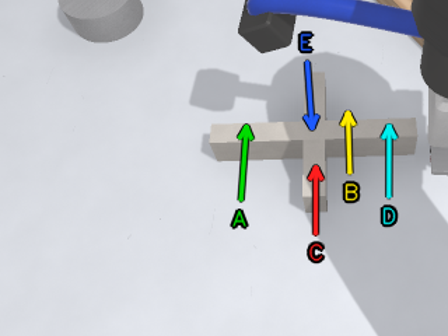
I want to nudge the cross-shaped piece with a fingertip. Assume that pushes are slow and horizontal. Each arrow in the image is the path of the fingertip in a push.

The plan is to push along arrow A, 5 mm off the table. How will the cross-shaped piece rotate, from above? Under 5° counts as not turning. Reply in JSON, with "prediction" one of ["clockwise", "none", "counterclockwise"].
{"prediction": "clockwise"}
